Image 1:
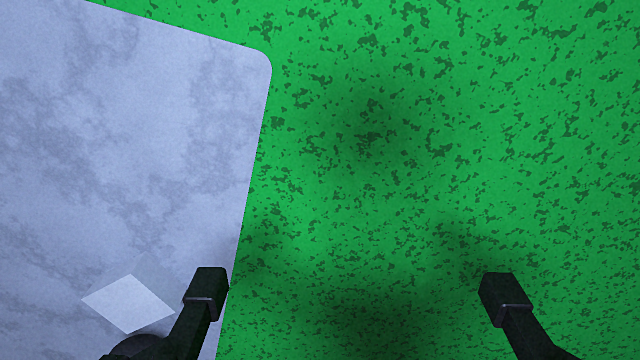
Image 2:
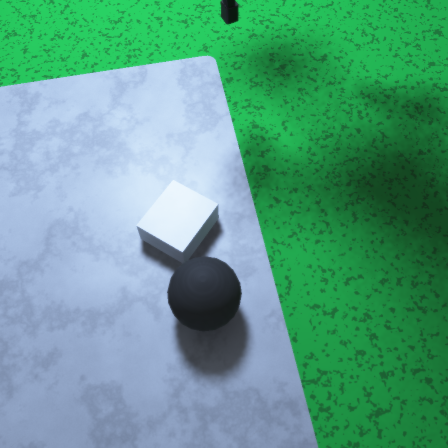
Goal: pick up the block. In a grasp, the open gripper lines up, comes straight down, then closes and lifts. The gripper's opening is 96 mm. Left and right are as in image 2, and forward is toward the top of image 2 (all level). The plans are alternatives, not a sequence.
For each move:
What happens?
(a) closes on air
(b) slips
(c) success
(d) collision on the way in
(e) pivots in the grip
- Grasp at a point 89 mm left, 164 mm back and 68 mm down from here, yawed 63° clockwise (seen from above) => a
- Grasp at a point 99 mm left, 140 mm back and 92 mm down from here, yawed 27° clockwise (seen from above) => b
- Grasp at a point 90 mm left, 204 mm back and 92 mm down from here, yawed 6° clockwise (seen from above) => b
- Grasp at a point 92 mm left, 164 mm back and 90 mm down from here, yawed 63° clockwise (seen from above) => c
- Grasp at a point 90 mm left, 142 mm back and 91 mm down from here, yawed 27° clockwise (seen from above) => b
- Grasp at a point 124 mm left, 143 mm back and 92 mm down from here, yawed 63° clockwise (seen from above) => d
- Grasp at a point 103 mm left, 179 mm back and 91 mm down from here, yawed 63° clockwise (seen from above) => d
